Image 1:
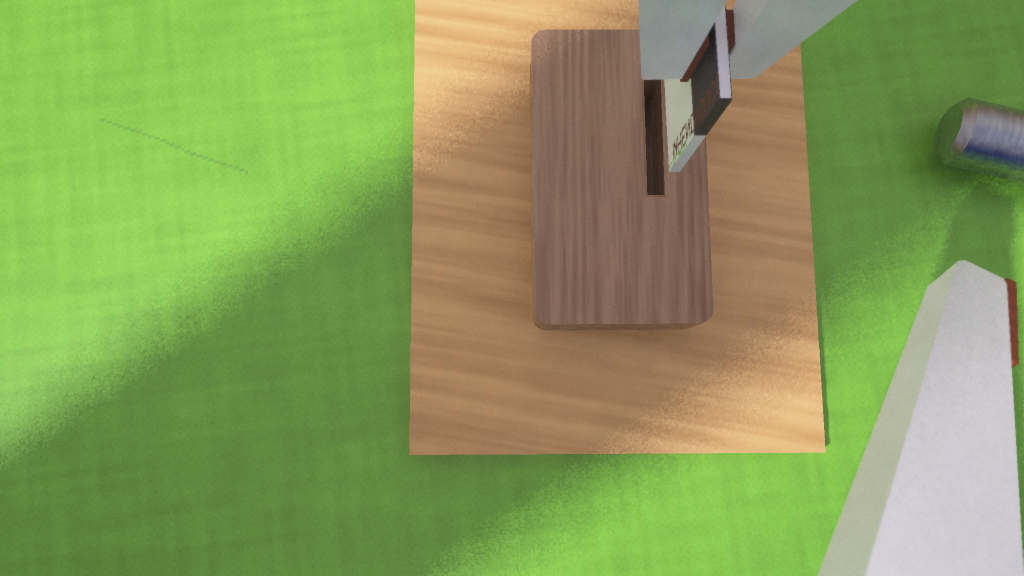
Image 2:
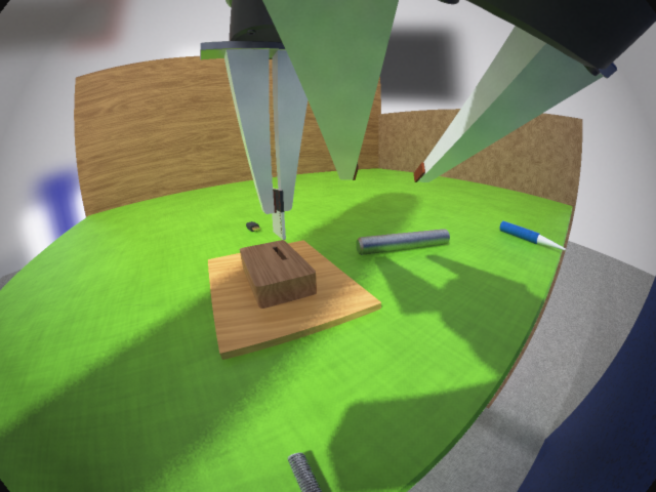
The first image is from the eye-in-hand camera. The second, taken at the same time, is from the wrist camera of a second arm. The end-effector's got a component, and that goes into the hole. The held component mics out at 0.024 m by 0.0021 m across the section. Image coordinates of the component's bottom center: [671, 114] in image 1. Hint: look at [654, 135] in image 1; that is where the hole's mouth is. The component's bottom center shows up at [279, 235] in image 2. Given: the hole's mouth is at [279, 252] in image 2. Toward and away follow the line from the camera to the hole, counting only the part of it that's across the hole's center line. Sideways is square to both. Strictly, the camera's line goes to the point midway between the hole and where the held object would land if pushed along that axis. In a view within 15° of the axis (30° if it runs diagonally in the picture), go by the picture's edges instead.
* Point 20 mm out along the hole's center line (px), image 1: [674, 99]
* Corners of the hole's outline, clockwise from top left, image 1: [644, 78], [661, 78], [665, 194], [647, 194]
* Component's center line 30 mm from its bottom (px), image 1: [717, 34]
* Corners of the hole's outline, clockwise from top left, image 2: [272, 247], [277, 246], [287, 258], [282, 259]
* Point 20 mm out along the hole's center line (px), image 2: [276, 225]
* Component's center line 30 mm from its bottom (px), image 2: [276, 192]
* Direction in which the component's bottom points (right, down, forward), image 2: [0.02, 0.95, 0.31]
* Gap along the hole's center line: 13 mm
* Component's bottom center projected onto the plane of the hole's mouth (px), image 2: [280, 252]
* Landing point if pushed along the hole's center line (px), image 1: [659, 135]

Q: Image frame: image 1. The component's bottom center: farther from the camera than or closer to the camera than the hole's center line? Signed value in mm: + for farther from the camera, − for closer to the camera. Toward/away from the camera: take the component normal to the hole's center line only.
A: 0

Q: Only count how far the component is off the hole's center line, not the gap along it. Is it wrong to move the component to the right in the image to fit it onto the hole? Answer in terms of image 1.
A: Yes

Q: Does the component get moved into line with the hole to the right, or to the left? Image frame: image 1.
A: left

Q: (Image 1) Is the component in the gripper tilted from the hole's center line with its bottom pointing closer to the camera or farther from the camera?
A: Closer
